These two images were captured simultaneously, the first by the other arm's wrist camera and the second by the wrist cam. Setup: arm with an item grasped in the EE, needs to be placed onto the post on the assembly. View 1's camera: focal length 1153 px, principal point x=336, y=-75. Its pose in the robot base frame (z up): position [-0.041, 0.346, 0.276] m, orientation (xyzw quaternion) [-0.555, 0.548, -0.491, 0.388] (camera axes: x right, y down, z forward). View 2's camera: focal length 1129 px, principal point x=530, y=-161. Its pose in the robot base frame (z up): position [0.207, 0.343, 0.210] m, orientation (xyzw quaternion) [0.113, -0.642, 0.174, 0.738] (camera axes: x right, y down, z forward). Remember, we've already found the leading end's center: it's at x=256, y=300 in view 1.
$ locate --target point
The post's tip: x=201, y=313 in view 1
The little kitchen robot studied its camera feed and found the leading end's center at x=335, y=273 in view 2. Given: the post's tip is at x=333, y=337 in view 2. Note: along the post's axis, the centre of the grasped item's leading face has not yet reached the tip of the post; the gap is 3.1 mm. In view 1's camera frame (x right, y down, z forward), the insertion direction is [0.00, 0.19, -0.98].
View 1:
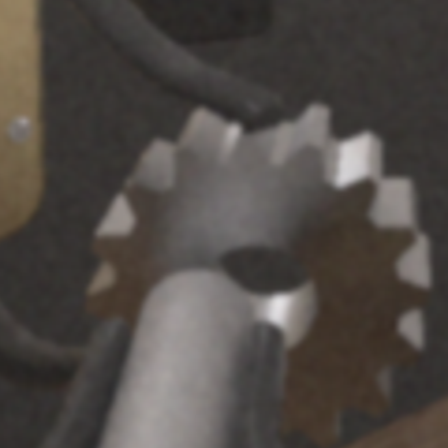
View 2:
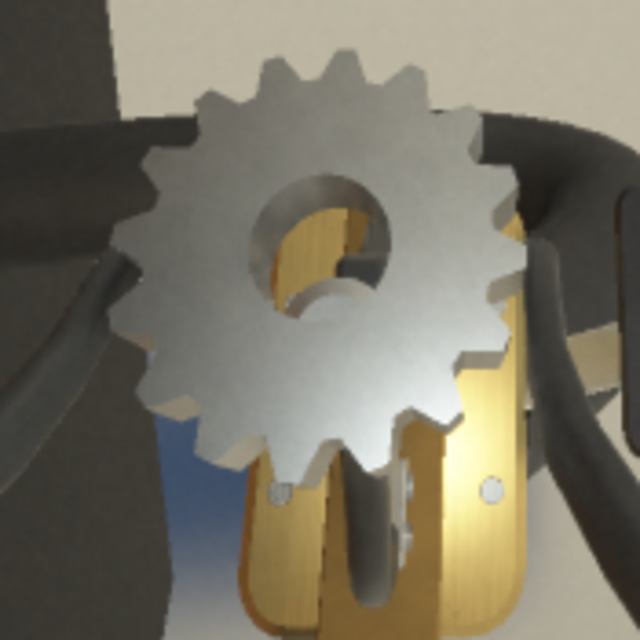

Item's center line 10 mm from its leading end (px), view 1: x=266, y=261
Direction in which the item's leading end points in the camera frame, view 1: [-0.05, 0.16, -0.99]
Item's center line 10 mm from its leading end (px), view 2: x=324, y=253
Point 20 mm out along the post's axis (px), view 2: x=316, y=317
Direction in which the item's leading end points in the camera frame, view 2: [-0.04, 0.52, 0.85]
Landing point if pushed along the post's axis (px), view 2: x=337, y=277
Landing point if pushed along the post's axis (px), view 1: x=254, y=314

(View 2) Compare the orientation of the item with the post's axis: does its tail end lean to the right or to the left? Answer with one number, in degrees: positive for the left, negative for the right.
2
